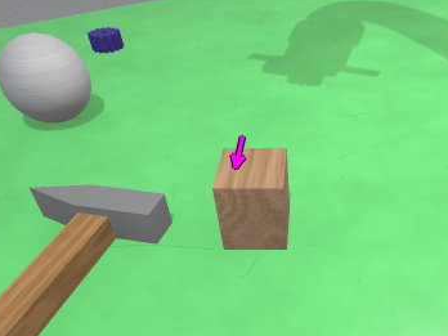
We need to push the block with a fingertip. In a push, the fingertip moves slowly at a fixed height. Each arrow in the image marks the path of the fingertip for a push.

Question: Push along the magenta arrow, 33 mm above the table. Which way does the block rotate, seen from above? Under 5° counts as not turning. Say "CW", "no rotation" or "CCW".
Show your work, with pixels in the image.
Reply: The push goes from [242, 137] to [235, 166].
In the image, it goes mostly down.
The center of mass is at [255, 198]. Projected to the push's height, it's at [253, 182].
The push's line passes left of the center of mass.
Pushing down, left of the center of mass, turns it counterclockwise.
Answer: CCW
